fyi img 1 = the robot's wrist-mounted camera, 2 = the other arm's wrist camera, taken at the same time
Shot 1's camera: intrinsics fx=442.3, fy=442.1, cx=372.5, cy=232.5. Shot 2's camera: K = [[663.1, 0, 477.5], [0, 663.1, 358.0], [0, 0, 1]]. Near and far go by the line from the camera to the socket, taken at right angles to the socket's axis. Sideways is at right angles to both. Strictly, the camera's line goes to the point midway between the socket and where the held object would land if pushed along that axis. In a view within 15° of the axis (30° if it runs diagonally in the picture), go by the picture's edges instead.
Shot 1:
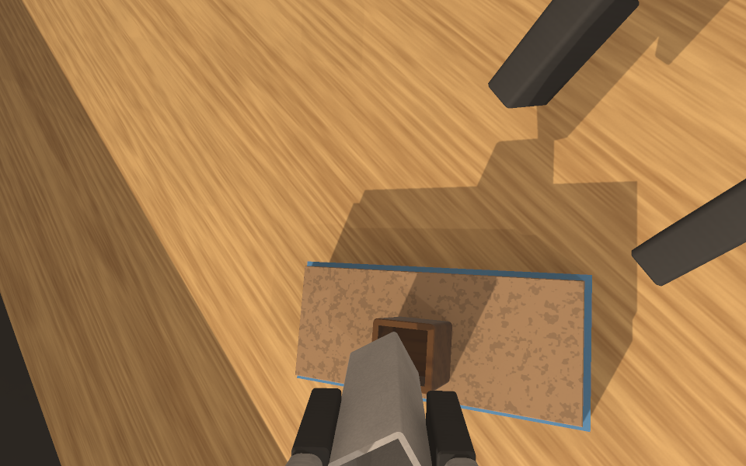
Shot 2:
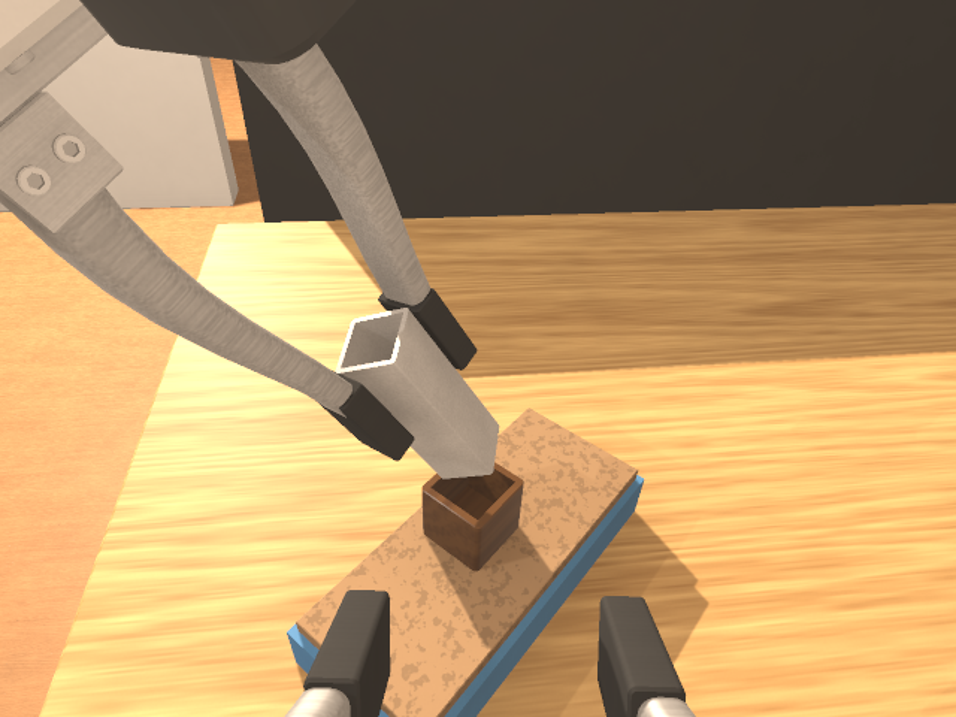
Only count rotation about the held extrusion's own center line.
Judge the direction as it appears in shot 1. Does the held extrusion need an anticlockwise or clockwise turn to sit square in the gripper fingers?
Clockwise
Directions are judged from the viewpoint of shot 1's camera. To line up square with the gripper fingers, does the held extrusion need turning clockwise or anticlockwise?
Clockwise
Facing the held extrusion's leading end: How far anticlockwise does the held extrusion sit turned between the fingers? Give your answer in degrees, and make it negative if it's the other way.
-28
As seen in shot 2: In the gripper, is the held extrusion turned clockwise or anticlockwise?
Anticlockwise
